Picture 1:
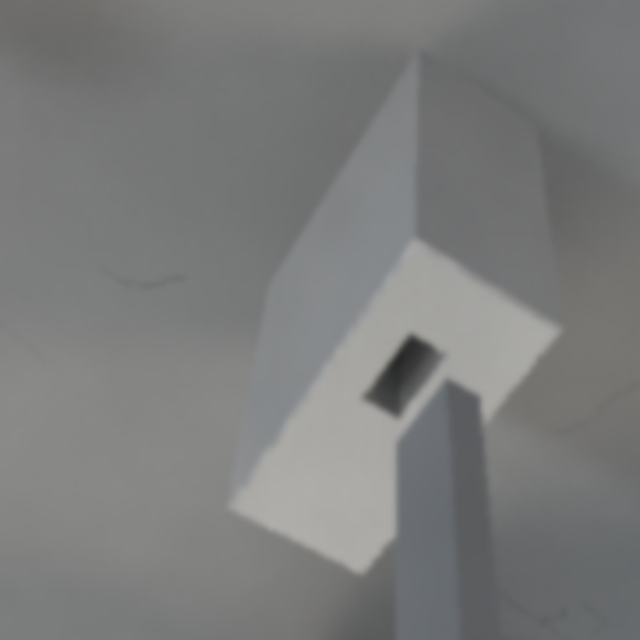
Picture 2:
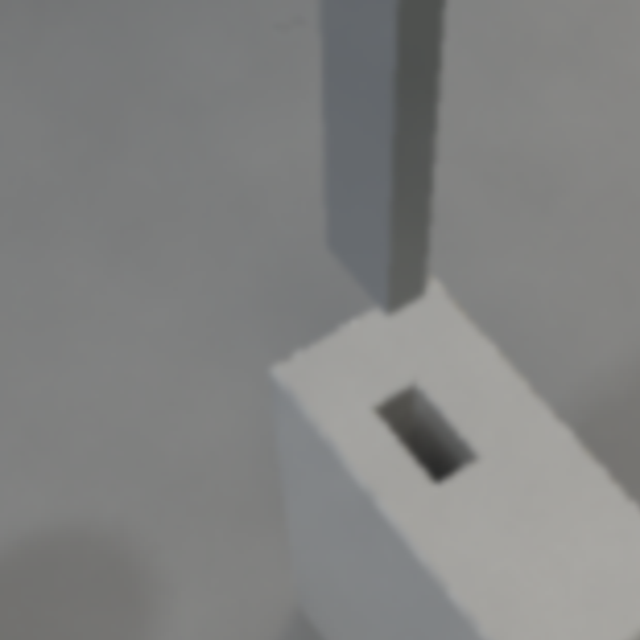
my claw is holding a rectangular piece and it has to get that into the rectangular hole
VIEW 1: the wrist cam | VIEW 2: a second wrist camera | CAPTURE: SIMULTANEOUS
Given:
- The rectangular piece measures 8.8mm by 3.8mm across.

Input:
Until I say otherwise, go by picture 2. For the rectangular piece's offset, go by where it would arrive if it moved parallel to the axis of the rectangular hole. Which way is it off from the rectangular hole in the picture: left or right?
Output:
Left

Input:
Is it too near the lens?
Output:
No

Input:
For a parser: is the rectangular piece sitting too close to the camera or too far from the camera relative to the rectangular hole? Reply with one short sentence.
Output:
It is too far from the camera.

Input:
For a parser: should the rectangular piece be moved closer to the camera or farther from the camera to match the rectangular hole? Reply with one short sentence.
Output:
It should be moved closer to the camera.
